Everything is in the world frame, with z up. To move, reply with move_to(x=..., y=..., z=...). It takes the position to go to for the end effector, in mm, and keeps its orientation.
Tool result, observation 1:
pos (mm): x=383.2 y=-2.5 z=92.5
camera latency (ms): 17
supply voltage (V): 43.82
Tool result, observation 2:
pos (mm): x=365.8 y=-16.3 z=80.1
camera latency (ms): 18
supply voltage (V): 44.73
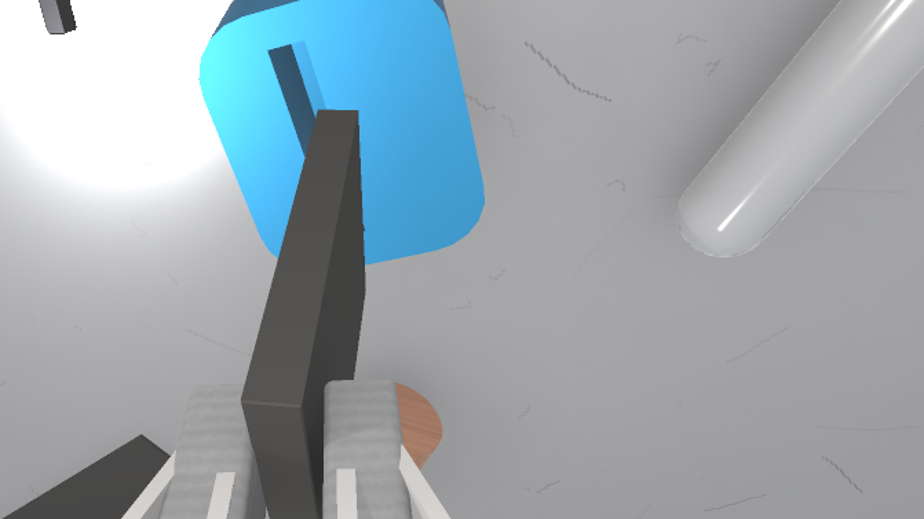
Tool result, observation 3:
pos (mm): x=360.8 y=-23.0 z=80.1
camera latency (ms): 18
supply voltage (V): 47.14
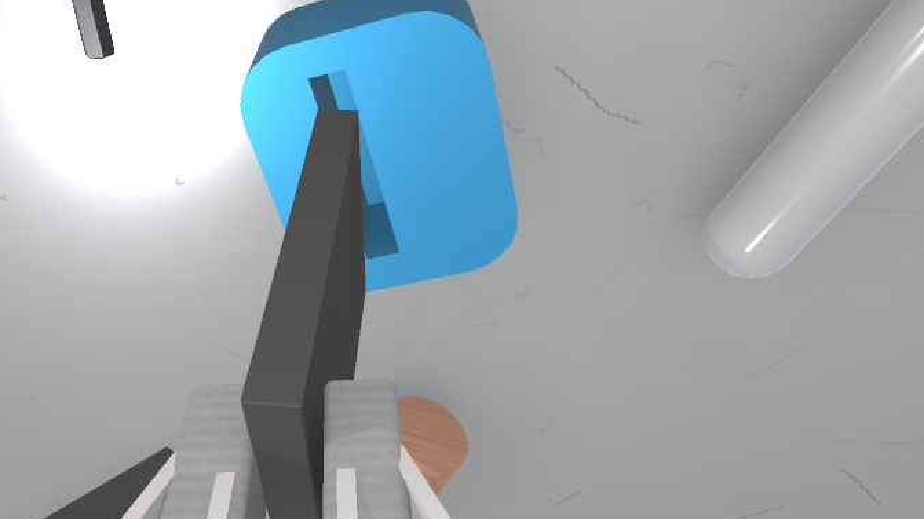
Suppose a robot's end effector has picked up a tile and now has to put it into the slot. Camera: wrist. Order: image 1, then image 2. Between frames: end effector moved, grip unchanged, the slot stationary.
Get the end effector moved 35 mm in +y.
move_to(x=360.8, y=12.0, z=80.1)
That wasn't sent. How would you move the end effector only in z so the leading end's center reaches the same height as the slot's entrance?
move_to(x=360.8, y=-23.0, z=65.1)
